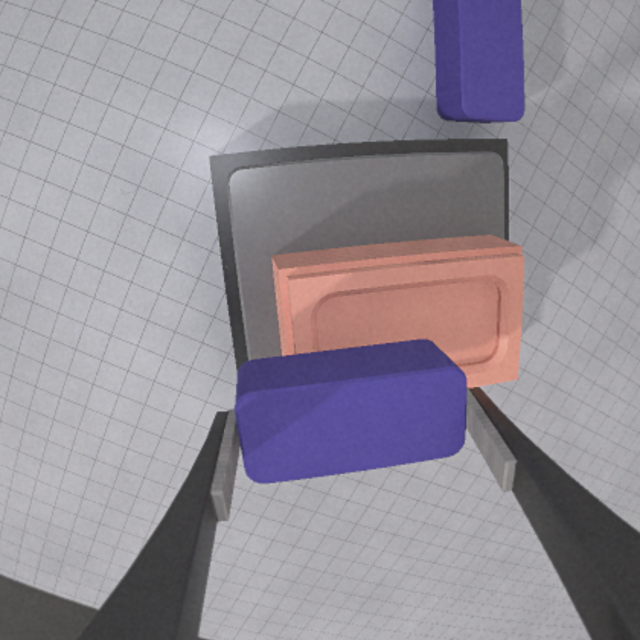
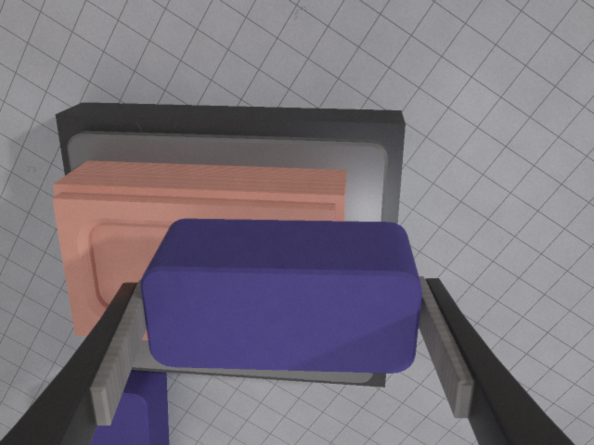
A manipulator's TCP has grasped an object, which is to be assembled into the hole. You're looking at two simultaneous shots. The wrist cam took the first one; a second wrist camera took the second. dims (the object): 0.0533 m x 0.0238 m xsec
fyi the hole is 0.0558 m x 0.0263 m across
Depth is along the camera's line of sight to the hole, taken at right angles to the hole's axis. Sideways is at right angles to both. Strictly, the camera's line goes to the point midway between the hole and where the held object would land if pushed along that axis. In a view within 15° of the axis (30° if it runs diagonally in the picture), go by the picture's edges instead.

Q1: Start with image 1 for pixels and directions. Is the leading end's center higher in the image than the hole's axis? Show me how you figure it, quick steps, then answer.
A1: Leading end at (341, 390), hole at (416, 334)
Gap along the axis ≈ 9.1 mm
Pushed straight in, it lands at (334, 376)
Its miss has a component of 37.8 px down in the image
Scale that way ≈ 3.33 px/mm
Offset = 37.8 / 3.33 = 11.4 mm
=> No

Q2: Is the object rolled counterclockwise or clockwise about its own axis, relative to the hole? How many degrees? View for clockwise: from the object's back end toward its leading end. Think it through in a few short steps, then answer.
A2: Across its leading end, its midline runs from (243, 402) to (435, 378)
Matched to the hole, that would run from (243, 402) to (435, 378)
So it's rolled about 0°
=> 0 deg

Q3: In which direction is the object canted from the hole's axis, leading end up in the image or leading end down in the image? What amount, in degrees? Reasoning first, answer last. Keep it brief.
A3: Leading end at (341, 390)
20 mm back along its center line: (355, 424)
If it were straight, that would be at (360, 427)
The difference has a component of 3.4 px up in the image
At about 3.79 px/mm, that's 3.4 / 3.79 = 0.9 mm
Its back end leans asin(0.9 / 20) = 3° that way, so its leading end points down in the image
=> 3 deg down

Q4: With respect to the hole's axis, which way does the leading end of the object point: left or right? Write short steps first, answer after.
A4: Leading end at (341, 390)
20 mm back along its center line: (355, 424)
If it were straight, that would be at (360, 427)
The difference has a component of 5.0 px left
At about 4.22 px/mm, that's 5.0 / 4.22 = 1.2 mm
Its back end leans asin(1.2 / 20) = 3° that way, so its leading end points right
=> Right
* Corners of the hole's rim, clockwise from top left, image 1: (316, 301), (504, 279), (501, 363), (323, 391)
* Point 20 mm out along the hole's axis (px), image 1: (444, 360)
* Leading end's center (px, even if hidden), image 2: (287, 265)
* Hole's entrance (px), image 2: (195, 277)
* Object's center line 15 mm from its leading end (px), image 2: (282, 302)
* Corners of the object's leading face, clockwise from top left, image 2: (169, 219), (405, 223), (398, 309), (179, 304)
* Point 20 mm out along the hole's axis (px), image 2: (171, 320)
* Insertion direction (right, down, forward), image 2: [0.10, -0.38, 0.92]
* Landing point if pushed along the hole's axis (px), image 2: (291, 248)
